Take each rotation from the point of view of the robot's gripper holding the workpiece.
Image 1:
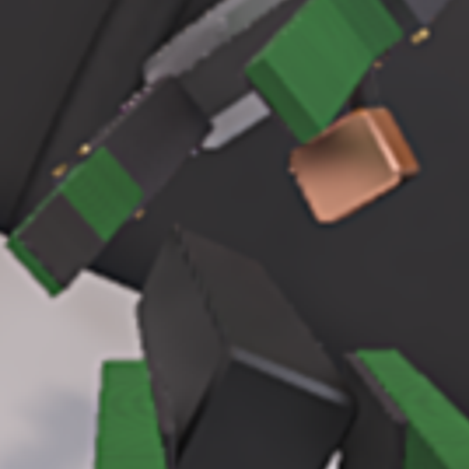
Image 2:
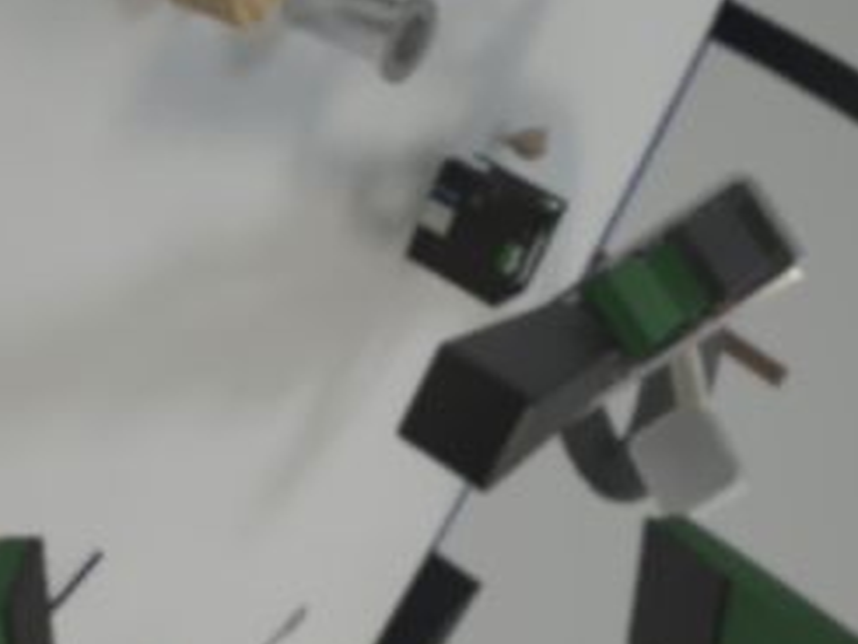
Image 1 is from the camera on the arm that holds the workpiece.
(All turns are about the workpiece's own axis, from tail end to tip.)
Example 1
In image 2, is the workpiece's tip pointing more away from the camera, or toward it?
toward

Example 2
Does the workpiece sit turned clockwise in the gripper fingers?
yes

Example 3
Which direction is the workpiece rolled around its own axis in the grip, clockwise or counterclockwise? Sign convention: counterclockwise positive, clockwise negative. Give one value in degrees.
-25
